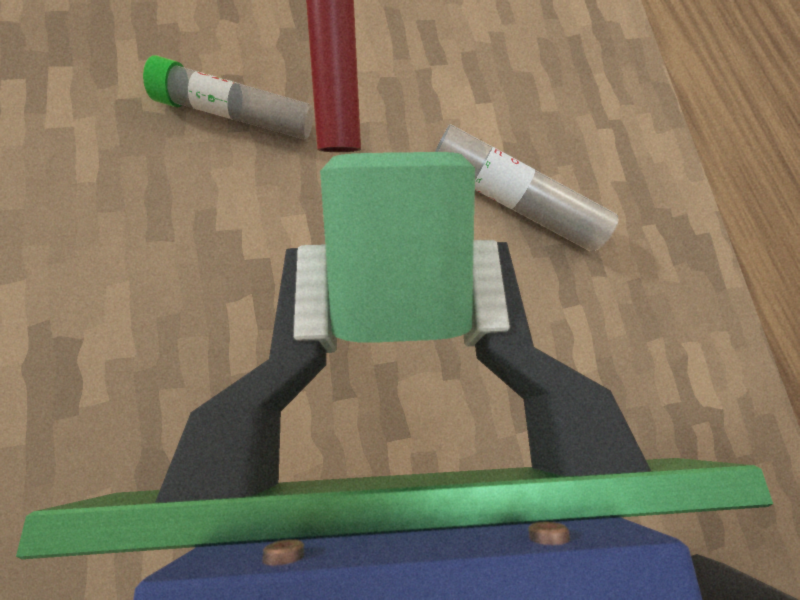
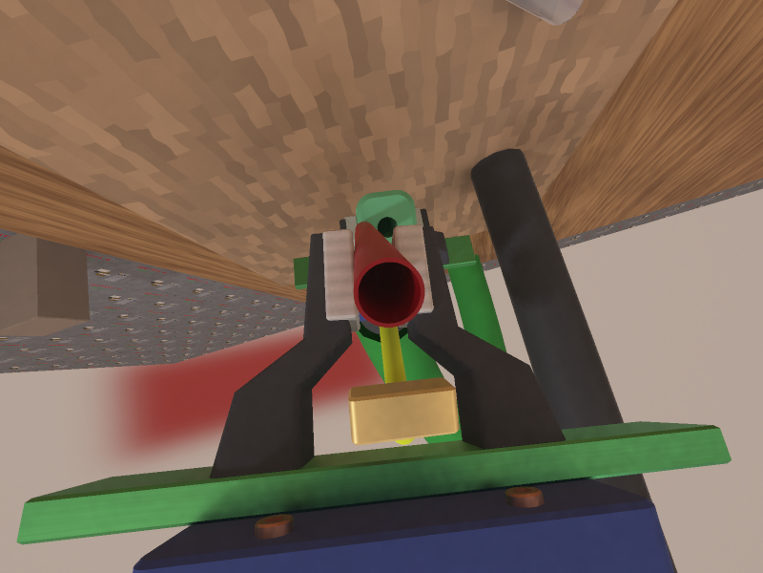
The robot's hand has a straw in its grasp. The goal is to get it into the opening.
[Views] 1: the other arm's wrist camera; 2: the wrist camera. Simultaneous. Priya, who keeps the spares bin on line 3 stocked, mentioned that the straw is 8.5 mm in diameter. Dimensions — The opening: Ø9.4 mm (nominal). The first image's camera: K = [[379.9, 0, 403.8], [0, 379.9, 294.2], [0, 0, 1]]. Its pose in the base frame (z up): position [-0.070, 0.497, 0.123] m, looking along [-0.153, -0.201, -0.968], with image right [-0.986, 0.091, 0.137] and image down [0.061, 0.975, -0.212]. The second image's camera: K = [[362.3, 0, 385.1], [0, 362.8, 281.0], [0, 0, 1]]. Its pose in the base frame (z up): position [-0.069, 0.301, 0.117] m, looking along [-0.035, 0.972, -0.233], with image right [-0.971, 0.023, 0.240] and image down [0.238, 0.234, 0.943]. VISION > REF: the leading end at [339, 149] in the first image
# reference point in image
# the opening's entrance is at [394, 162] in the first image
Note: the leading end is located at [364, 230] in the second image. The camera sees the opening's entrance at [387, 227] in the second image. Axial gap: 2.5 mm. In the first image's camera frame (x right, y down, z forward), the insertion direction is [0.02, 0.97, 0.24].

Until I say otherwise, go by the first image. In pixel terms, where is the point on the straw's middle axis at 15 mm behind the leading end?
[334, 64]
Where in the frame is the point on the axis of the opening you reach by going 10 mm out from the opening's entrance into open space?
[392, 107]
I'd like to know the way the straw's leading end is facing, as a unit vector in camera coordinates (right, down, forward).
[0.03, 0.97, 0.24]
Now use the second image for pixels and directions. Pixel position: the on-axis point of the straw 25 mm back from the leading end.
[366, 234]
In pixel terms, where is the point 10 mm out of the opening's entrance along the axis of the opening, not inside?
[389, 228]
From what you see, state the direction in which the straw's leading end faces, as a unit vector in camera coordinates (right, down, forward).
[-0.08, -0.20, 0.98]
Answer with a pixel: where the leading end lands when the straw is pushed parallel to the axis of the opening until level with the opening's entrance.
[364, 230]
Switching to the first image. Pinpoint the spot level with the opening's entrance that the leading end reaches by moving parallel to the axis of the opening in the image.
[340, 163]
